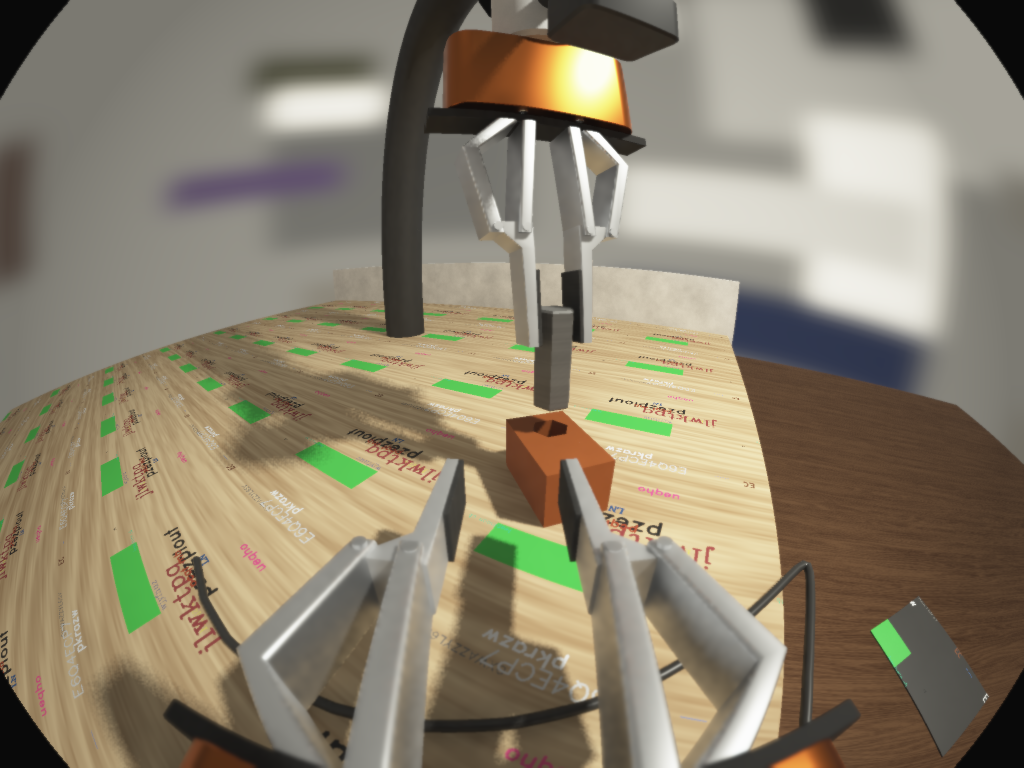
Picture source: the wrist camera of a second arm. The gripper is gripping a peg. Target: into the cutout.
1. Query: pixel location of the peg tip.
(551, 404)
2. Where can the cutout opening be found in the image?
(550, 428)
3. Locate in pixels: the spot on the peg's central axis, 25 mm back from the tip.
(553, 364)
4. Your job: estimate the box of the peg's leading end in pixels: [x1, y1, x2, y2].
[535, 397, 566, 411]
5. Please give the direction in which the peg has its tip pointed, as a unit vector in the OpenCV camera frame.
[0.00, 0.93, 0.36]
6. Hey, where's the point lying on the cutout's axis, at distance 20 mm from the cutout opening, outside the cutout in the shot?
(551, 398)
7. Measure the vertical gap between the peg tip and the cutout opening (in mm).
16.1
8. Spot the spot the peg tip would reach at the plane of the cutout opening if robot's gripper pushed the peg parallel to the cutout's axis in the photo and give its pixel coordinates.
(550, 428)
